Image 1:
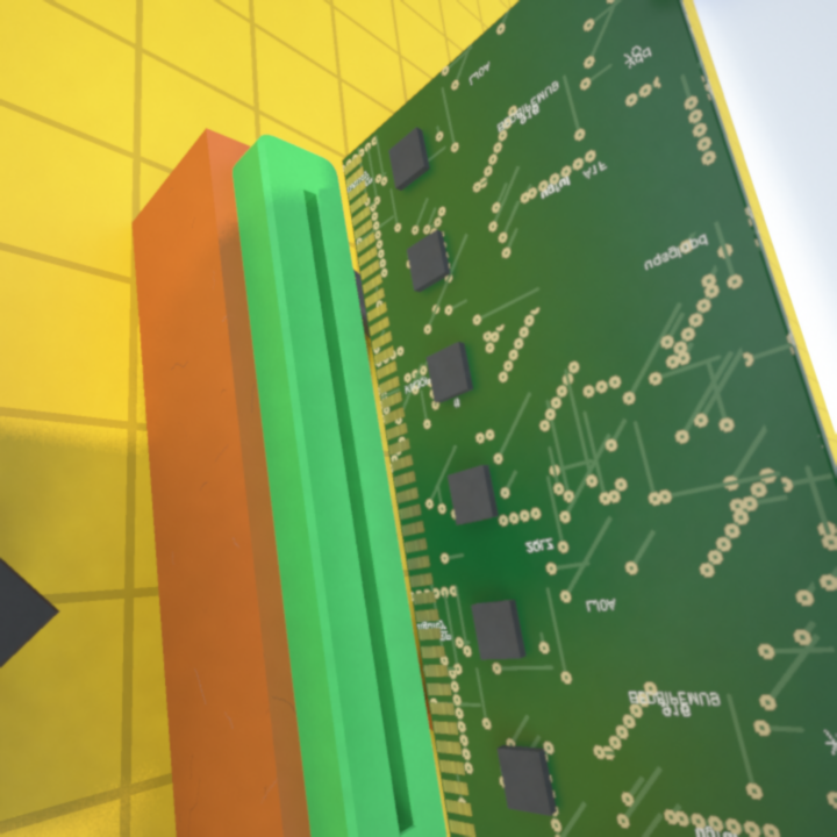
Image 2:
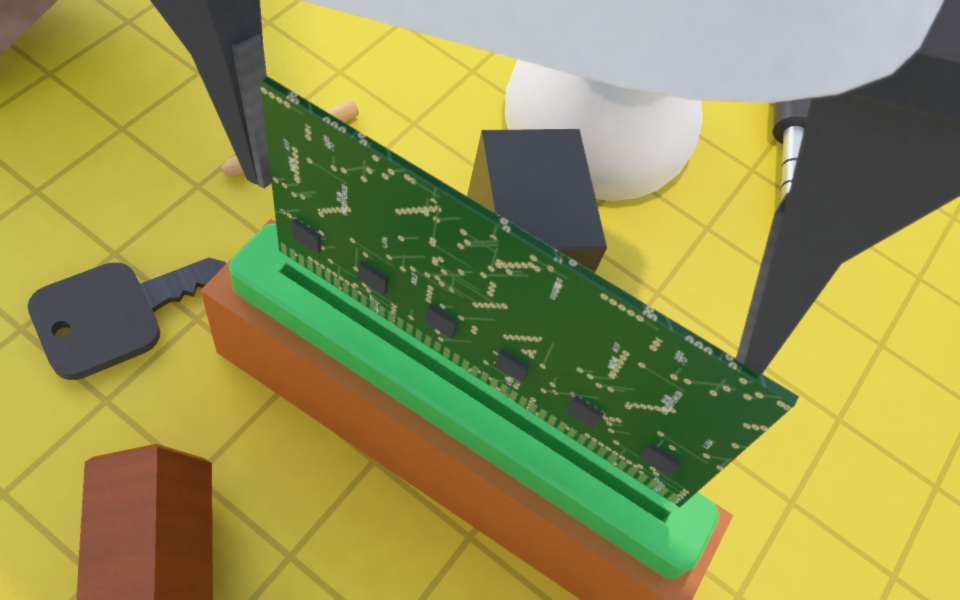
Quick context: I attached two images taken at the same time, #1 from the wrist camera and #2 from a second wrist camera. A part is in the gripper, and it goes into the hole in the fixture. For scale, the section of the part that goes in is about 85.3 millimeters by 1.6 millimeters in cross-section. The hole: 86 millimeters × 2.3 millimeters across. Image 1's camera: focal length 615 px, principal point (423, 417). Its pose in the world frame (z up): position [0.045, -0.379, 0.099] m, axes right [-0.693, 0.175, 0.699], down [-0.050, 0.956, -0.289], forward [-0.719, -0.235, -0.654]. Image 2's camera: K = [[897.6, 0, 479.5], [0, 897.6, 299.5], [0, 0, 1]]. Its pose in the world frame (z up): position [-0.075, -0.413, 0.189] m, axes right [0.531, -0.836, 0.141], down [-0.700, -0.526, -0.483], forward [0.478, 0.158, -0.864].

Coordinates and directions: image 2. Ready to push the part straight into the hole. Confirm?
Yes. It's lined up and straight, so push it straight in.
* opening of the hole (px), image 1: (353, 470)
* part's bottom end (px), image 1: (392, 456)
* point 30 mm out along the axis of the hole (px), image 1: (537, 402)
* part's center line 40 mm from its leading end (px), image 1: (714, 341)
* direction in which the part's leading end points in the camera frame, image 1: [-0.70, 0.28, 0.66]
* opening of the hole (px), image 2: (467, 387)
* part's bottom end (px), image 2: (472, 370)
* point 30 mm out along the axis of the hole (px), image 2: (492, 311)
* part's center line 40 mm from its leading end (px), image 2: (508, 251)
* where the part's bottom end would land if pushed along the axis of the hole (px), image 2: (467, 388)
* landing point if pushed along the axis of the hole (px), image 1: (354, 470)
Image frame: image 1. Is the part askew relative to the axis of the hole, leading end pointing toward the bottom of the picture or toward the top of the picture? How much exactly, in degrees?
up, 1°
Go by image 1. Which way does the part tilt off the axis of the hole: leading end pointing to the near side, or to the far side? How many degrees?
0°
